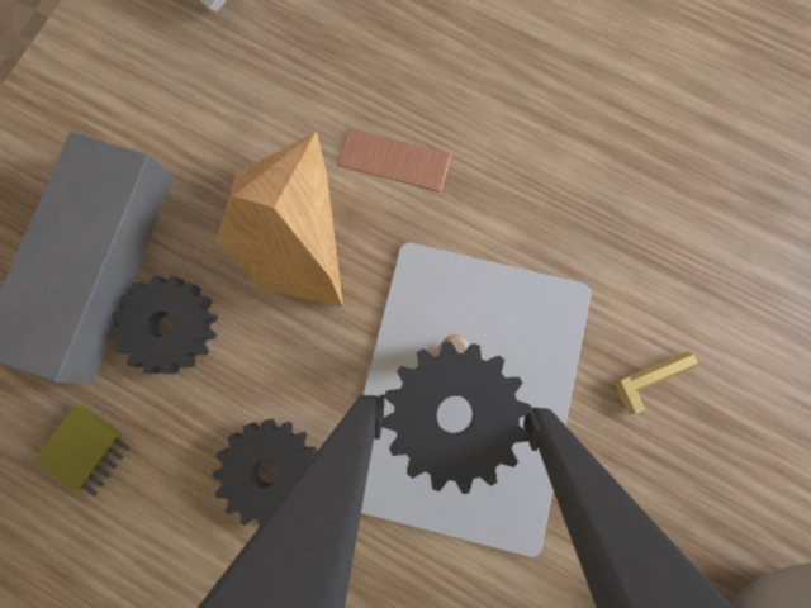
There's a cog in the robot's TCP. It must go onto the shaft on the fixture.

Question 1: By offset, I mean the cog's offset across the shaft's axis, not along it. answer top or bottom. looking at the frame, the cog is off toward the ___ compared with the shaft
bottom

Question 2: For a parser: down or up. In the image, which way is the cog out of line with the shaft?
down

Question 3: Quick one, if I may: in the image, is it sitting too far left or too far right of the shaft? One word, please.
left
